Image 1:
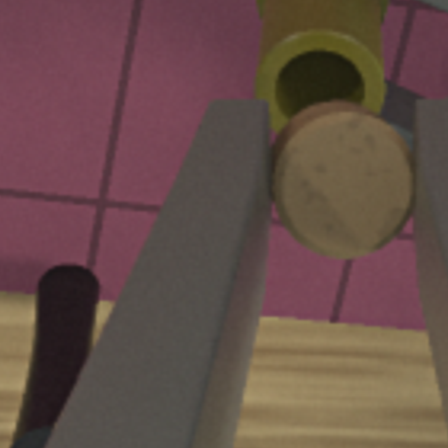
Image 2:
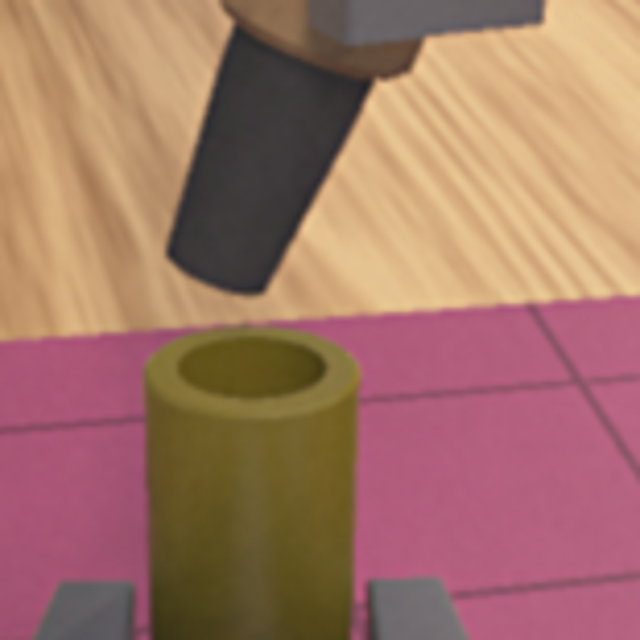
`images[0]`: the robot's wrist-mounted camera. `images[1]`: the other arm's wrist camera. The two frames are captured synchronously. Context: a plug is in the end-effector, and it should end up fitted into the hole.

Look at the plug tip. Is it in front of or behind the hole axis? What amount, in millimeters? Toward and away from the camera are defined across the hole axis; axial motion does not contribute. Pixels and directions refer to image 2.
1.1 mm in front

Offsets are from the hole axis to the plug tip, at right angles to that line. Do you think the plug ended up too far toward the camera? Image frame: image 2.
Yes

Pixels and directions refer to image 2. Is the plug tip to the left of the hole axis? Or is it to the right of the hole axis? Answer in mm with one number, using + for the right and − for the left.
-3.0

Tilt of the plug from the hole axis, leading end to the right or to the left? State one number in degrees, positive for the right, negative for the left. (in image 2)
-21

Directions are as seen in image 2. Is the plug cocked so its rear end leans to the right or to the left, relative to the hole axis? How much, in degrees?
21 degrees right
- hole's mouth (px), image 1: [319, 90]
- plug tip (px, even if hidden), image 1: [317, 142]
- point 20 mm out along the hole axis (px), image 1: [317, 162]
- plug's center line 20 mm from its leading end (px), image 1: [334, 168]
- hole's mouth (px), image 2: [252, 366]
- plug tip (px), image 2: [216, 270]
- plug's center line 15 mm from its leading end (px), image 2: [283, 104]
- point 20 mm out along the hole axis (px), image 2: [252, 140]
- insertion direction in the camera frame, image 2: [-0.03, 0.91, 0.41]
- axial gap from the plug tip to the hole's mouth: 9.2 mm
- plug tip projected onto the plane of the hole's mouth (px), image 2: [216, 372]
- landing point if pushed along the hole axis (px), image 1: [318, 111]
